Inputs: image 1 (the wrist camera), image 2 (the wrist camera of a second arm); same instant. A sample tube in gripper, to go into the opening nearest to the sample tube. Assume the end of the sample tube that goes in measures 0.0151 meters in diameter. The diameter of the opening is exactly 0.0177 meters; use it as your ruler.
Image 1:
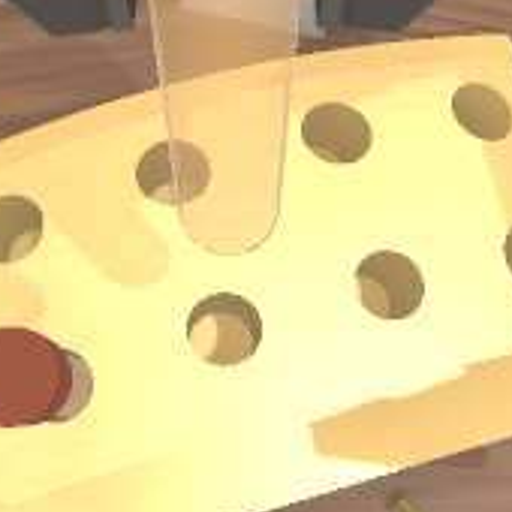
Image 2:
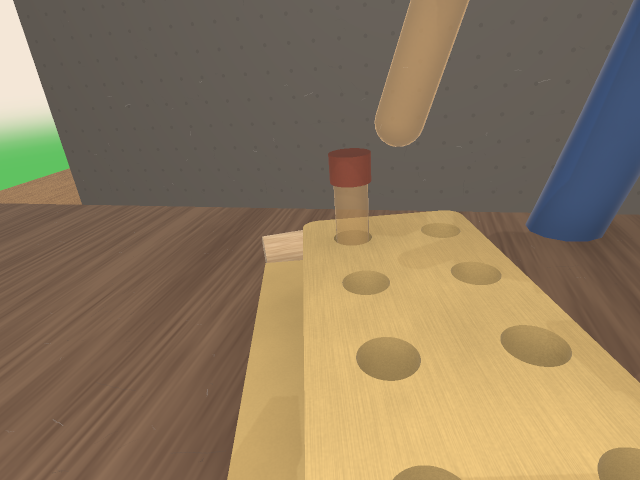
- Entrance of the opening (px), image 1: (224, 329)
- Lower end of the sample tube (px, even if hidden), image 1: (229, 234)
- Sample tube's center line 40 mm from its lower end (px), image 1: (225, 45)
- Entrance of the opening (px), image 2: (365, 282)
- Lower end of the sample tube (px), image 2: (391, 145)
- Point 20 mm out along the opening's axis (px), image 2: (364, 232)
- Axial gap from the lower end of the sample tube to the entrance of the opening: 50.2 mm
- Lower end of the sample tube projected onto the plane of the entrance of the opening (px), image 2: (391, 282)
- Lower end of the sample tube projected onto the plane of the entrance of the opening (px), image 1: (220, 290)
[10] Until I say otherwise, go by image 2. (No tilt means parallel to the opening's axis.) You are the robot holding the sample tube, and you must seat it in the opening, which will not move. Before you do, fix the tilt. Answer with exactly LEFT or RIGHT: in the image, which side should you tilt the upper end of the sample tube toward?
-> LEFT
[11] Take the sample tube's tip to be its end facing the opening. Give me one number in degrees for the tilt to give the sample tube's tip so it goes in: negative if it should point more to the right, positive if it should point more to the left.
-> -18°
